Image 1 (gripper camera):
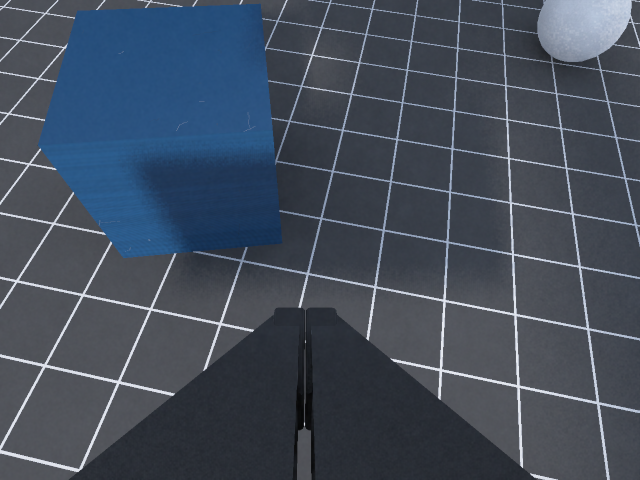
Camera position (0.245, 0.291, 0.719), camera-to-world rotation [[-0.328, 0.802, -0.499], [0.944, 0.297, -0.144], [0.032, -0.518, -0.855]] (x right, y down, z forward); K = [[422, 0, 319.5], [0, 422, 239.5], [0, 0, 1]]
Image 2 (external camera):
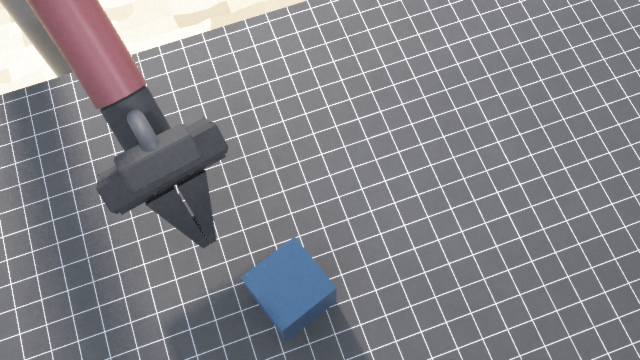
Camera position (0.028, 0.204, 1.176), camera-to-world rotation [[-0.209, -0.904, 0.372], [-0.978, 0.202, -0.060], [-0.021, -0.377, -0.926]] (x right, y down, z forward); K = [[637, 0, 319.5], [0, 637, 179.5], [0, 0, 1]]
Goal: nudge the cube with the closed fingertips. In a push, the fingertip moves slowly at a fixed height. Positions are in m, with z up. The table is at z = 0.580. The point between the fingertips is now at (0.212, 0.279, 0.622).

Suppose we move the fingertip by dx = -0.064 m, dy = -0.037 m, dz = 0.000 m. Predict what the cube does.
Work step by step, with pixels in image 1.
The push goes from (305, 324) to (268, 110).
In image 1, it goes mostly up.
The center of mass is at (188, 137). Projected to the push's height, it's at (179, 108).
The push's line passes right of the center of mass.
Pushing up, right of the center of mass, turns it counterclockwise.
Answer: It slides, and turns counterclockwise by about 25° (seen from above).

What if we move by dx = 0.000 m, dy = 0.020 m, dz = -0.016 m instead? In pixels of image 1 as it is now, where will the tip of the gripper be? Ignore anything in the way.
(377, 369)

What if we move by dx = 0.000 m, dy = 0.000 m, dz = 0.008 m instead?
(305, 311)

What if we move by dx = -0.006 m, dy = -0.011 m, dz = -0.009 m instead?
(273, 301)

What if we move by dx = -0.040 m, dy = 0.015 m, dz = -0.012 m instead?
(396, 235)
